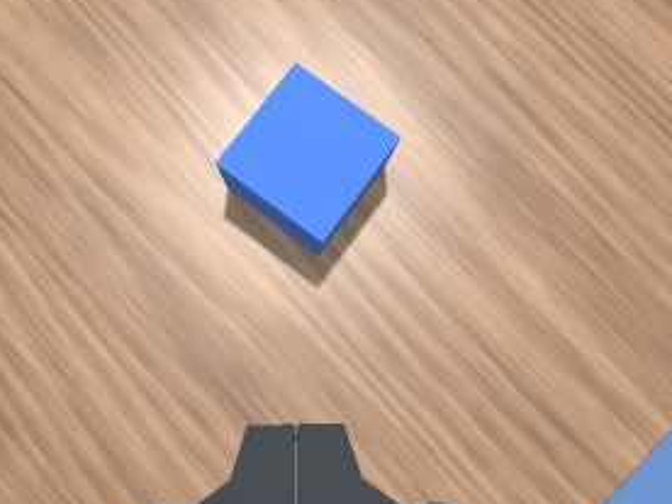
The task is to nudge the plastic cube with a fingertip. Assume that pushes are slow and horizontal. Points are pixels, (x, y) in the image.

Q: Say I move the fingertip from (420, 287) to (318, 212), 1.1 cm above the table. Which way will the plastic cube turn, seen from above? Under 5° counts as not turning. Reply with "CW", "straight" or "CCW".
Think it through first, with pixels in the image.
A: In the image, it goes mostly left.
The center of mass is at (307, 165). Projected to the push's height, it's at (306, 172).
The push's line passes below the center of mass.
Pushing left, below the center of mass, turns it clockwise.
Answer: CW
